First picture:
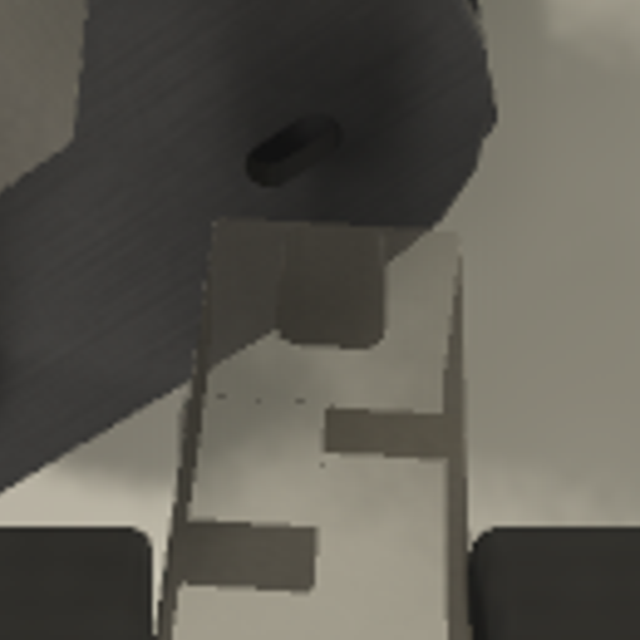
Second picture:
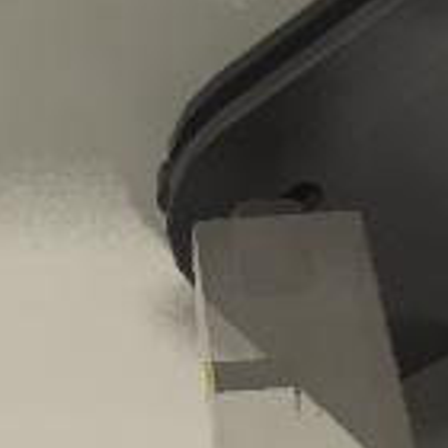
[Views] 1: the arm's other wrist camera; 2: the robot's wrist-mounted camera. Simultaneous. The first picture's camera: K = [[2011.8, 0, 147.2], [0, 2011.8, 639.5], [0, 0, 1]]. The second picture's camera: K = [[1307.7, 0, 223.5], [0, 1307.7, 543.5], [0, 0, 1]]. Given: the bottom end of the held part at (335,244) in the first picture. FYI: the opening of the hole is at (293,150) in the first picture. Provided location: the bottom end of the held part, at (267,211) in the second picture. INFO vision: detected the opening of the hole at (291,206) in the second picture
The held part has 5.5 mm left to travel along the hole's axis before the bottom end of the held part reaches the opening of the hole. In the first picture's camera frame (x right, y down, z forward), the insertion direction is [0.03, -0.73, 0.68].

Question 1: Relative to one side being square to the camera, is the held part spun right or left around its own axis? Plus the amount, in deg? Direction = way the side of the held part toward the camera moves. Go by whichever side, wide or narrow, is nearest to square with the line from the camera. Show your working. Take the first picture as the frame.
Across its tip, its midline runs from (283,241) to (386,247)
Square to the camera, that would run from (283,242) to (386,246)
So it's rolled about 1° right
So: 1° right
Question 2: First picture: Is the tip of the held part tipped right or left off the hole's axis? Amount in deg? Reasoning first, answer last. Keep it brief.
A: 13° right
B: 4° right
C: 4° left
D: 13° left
Tip at (335,244)
30 mm back along its center line: (317,530)
If it were straight, that would be at (353,564)
The difference has a component of 34.0 px left
At about 18.02 px/mm, that's 34.0 / 18.02 = 1.9 mm
Its tail end leans asin(1.9 / 30) = 4° that way, so its tip points right
So: B
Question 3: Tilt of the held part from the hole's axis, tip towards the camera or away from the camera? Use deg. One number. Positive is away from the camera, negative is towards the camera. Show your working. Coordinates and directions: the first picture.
Tip at (335,244)
30 mm back along its center line: (317,530)
If it were straight, that would be at (353,564)
The difference has a component of 34.2 px towards the camera
At about 12.78 px/mm, that's 34.2 / 12.78 = 2.7 mm
Its tail end leans asin(2.7 / 30) = 5° that way, so its tip points away from the camera
So: 5
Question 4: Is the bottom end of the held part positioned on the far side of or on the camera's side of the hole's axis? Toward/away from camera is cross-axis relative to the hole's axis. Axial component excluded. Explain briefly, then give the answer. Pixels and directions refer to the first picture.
The first picture: tip at (335,244), hole at (293,150)
The second picture: tip at (267,211), hole at (291,206)
Let g be the gap along the axis, d the offset away from the first picture's camera, and s the offset to the right in the first picture
s ≈ 2.5 mm
In the first picture it looks 6.2 mm out along the axis: 0.55 g + 0.83 d - 0.01 s = 6.2
In the second picture it looks 0.2 mm out along the axis: 0.6 g - 0.8 d - 0.02 s = 0.2
Solving: g = 5.5 mm, d = 3.8 mm
So: far side
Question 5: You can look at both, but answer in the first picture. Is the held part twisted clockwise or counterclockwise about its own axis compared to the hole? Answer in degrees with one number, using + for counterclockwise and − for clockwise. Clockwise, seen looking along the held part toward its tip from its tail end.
-39
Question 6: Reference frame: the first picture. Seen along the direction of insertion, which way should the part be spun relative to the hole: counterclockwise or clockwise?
It should be spun counterclockwise.
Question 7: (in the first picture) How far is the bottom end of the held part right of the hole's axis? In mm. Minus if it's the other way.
2.5
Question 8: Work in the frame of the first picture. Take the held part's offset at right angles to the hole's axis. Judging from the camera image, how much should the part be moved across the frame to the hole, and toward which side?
2.5 mm toward the left
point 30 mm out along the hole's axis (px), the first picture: (303,450)
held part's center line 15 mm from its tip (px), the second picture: (286,325)
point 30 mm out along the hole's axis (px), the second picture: (313,418)
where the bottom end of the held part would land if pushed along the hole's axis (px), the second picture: (264,177)
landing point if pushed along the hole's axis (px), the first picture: (332,196)
